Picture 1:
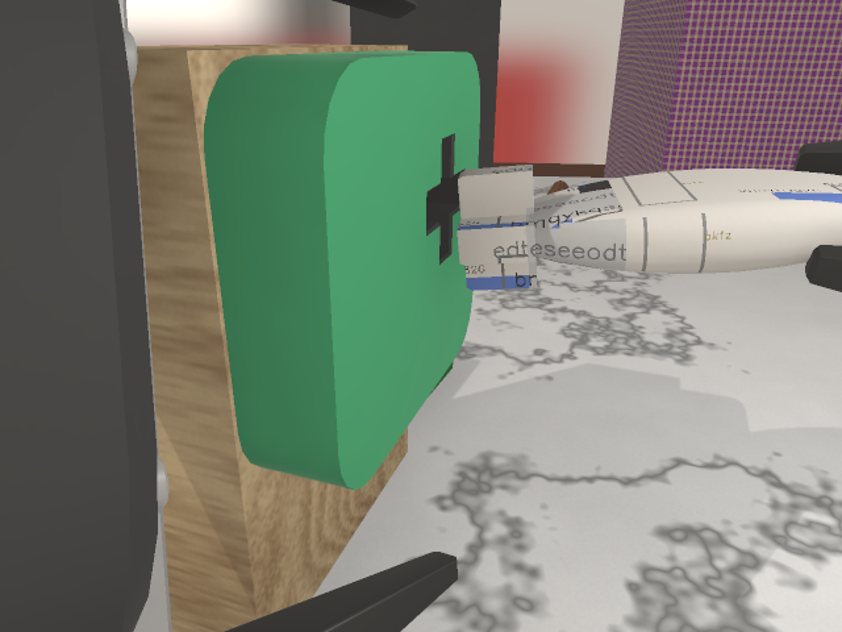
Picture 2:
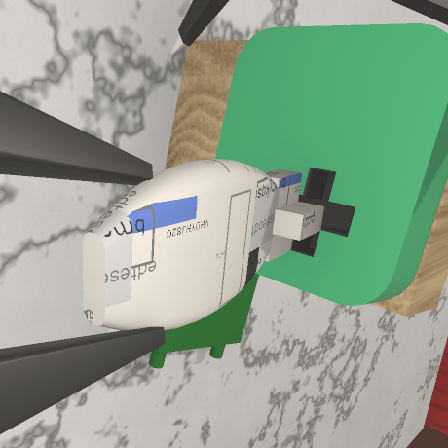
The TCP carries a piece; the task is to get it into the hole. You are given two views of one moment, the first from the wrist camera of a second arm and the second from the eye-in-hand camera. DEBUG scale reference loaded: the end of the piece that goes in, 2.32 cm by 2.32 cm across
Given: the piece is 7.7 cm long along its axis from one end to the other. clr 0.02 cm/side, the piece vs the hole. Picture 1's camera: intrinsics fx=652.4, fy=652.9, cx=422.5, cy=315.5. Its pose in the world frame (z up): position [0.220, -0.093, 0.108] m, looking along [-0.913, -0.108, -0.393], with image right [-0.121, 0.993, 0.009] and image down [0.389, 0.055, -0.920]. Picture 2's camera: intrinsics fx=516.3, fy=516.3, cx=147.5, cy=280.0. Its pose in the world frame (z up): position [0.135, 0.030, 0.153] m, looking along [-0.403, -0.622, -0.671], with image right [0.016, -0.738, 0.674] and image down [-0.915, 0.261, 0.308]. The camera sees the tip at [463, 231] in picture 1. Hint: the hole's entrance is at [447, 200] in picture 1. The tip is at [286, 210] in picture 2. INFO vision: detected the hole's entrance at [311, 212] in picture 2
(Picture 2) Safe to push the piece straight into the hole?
No. Tilt the piece's back end 12° up in the image and 5° away from the camera, pivoting on its tip. Move the piece 6 mm towards the camera. Then guide it straight in.
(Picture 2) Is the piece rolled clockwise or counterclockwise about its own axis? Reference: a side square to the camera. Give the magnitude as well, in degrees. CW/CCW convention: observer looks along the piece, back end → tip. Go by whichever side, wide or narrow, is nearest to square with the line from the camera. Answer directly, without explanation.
clockwise, 30°
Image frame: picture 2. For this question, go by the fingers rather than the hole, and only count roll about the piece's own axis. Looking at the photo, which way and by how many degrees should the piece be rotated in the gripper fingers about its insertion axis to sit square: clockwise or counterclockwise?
counterclockwise, 20°
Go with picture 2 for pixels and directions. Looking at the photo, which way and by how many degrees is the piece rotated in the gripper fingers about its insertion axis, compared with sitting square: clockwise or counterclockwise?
clockwise, 20°
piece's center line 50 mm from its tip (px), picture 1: [729, 214]
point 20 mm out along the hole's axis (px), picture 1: [548, 209]
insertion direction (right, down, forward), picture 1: [-0.94, -0.14, 0.31]
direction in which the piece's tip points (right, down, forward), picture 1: [-0.98, 0.04, 0.18]
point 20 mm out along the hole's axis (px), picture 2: [273, 209]
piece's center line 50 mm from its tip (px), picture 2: [182, 248]
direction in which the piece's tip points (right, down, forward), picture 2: [0.66, -0.27, 0.71]
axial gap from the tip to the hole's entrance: 3 mm
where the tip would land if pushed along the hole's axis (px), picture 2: [292, 210]
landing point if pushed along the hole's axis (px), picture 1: [447, 229]
